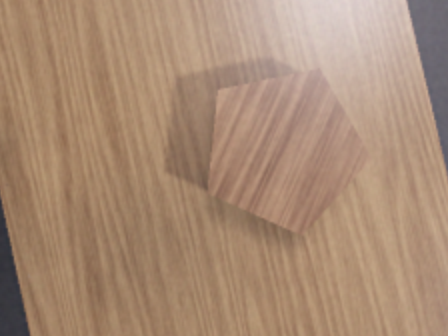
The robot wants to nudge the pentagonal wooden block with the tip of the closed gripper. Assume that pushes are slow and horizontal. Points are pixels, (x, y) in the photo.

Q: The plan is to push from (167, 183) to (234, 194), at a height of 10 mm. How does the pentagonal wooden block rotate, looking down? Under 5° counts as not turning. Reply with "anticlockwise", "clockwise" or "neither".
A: anticlockwise
